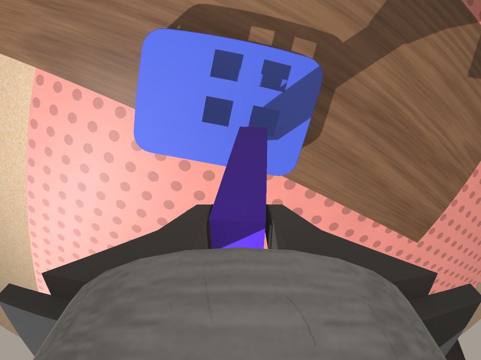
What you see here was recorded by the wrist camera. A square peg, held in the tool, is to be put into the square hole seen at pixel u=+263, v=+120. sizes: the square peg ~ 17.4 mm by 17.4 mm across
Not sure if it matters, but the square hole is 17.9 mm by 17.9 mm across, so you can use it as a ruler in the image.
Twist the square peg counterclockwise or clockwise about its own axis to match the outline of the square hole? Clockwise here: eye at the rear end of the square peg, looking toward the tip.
clockwise
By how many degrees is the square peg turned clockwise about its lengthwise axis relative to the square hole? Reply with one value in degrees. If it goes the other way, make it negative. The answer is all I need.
-12
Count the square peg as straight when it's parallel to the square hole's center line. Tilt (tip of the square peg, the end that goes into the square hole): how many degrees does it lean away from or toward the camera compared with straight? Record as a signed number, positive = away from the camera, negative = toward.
2°
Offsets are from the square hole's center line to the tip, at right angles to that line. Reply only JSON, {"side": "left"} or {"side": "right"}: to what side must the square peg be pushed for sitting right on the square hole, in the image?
{"side": "right"}
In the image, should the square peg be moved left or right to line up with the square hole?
Right
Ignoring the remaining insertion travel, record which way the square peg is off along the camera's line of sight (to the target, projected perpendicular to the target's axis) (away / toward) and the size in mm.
Away, 8.6 mm
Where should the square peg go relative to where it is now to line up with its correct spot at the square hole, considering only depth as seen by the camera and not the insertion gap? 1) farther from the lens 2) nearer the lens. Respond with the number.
2
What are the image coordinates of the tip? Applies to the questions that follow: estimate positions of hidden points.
(253, 139)
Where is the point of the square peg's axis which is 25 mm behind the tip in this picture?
(251, 154)
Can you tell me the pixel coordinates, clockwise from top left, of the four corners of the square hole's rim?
(253, 105), (279, 111), (273, 135), (247, 130)
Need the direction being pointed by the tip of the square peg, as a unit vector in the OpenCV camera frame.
[0.10, -0.47, 0.88]
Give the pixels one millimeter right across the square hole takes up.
1.5
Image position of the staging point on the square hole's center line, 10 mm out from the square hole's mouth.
(264, 125)
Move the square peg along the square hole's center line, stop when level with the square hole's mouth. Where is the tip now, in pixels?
(252, 135)
